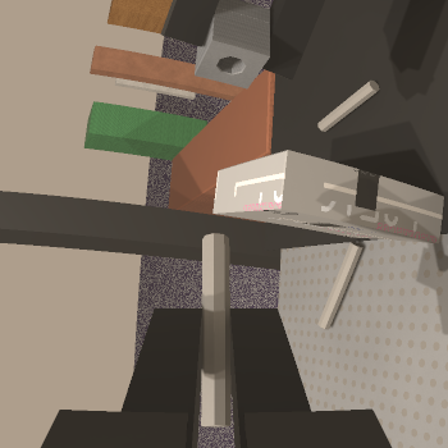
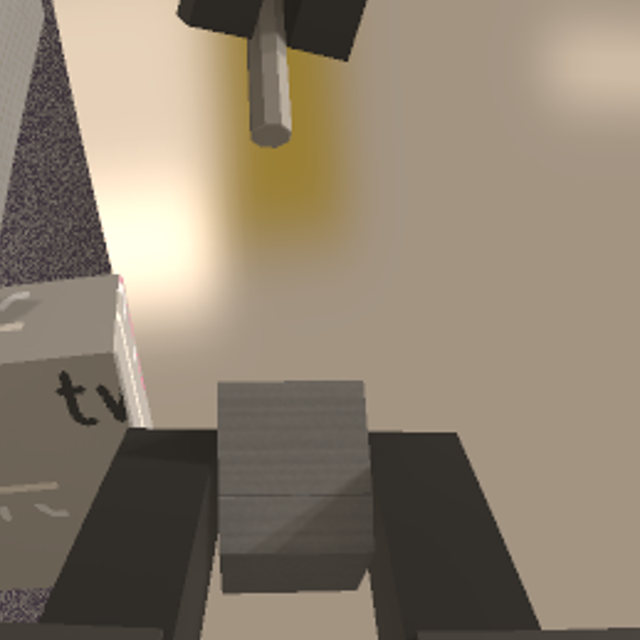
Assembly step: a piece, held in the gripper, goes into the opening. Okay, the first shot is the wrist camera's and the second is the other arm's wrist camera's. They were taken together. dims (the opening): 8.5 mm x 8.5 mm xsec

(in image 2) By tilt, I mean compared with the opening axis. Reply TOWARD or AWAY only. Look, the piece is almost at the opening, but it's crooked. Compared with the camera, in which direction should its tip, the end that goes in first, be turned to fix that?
TOWARD

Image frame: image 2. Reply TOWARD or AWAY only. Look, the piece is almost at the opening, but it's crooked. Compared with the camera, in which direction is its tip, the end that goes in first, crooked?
AWAY

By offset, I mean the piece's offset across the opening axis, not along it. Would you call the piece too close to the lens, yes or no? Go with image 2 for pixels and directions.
No
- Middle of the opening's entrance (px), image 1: [231, 65]
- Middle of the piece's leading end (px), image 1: [215, 238]
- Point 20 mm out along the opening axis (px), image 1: [228, 112]
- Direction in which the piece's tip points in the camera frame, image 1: [0.00, -0.96, 0.27]
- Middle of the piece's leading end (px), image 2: [271, 136]
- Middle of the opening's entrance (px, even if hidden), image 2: [287, 412]
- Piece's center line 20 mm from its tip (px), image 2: [266, 57]
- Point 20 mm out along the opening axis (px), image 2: [282, 295]
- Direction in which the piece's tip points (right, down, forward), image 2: [0.06, 0.96, -0.28]
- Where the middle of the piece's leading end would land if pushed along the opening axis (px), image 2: [281, 432]
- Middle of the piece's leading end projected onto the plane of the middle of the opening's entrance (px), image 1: [225, 77]
